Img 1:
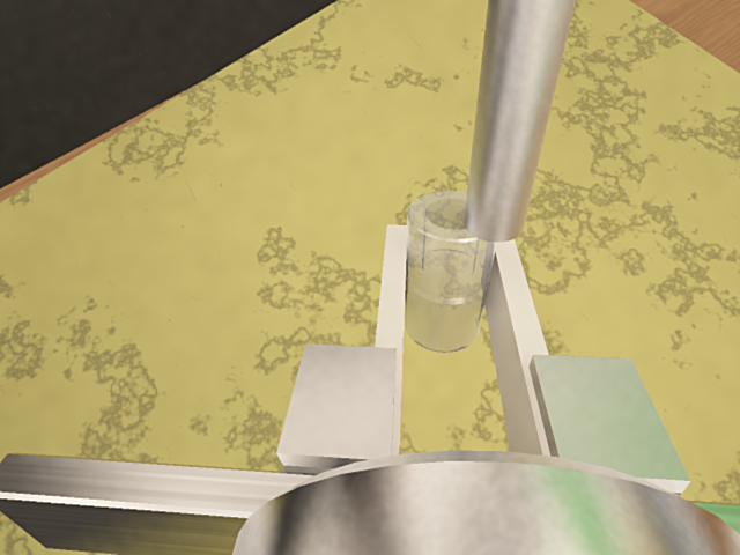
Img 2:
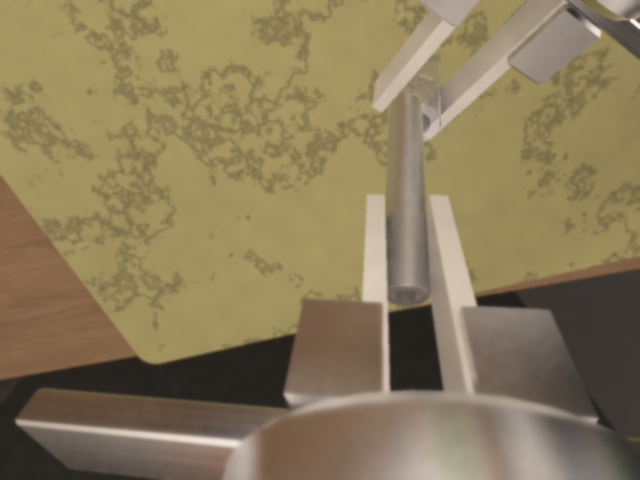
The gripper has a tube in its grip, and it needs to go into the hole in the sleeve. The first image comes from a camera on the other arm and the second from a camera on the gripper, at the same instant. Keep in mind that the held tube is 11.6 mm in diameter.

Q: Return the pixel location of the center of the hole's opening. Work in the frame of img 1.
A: (453, 213)

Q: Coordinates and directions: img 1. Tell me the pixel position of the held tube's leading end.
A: (493, 224)

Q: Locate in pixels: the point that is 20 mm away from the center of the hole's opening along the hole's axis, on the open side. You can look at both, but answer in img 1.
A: (464, 117)

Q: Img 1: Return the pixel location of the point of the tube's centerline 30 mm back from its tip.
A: (520, 63)

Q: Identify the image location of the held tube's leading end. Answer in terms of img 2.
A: (405, 108)

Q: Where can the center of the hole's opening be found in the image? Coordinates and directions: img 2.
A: (414, 125)

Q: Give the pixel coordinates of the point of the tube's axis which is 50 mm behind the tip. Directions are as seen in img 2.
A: (405, 218)

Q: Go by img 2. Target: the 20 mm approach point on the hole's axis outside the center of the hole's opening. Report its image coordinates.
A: (412, 163)

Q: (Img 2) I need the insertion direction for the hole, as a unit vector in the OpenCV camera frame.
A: [0.16, -0.83, 0.54]

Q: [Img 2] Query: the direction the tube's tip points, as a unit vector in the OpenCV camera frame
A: [0.12, -0.82, 0.56]

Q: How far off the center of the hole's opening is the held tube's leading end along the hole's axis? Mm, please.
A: 0.4 mm

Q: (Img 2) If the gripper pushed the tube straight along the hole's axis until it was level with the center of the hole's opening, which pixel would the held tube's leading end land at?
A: (405, 107)

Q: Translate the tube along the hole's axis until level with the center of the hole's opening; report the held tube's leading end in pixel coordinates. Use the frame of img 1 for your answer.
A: (493, 225)

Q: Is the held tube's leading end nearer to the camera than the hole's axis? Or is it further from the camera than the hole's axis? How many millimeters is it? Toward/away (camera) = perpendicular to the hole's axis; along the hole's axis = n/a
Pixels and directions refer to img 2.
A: nearer, 7.9 mm

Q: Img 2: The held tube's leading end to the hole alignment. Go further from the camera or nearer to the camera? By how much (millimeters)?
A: further, 7.9 mm

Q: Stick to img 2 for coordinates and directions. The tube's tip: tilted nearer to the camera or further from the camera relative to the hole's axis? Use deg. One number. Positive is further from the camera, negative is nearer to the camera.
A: 1

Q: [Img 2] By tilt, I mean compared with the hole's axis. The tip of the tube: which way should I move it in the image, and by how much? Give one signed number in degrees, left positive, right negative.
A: -2°

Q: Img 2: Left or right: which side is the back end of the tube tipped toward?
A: Right
